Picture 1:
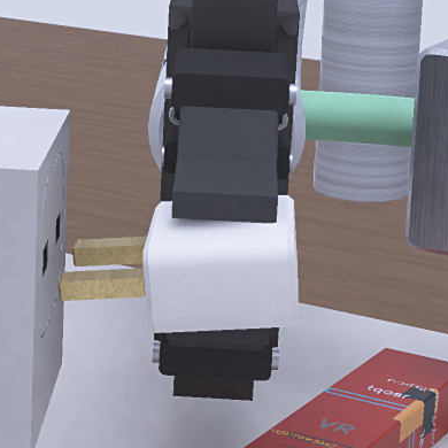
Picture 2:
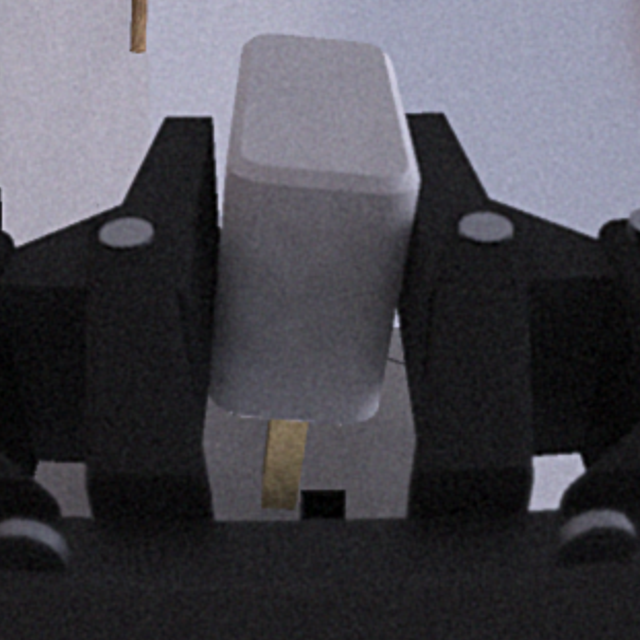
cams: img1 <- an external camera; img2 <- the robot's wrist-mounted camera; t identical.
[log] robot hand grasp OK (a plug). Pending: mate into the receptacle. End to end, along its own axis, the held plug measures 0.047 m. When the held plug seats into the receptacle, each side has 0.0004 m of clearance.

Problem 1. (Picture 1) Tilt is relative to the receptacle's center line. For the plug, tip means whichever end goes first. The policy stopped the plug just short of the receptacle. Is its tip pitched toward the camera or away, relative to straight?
Its tip is pitched away from the camera.
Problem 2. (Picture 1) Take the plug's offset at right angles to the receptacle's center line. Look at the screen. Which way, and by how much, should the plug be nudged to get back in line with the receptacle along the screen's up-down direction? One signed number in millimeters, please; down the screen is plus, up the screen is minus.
-5.2 mm
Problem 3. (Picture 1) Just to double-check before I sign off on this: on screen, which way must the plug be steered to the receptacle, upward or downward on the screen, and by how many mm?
Upward, 5.2 mm
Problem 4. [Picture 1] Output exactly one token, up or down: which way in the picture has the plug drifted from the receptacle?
down
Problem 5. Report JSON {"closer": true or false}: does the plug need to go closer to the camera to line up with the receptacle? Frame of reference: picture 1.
{"closer": true}
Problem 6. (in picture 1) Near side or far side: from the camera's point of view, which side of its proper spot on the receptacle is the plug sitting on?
Far side
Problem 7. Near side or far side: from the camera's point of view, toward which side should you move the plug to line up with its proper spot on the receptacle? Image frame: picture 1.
Near side
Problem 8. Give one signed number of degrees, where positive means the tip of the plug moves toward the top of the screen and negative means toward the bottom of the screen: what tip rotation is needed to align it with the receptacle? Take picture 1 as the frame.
6
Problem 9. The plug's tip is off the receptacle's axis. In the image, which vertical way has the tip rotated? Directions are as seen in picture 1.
Down
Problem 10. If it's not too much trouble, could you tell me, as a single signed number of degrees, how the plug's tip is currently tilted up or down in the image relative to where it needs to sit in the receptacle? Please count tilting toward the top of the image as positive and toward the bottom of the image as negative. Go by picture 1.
-6°
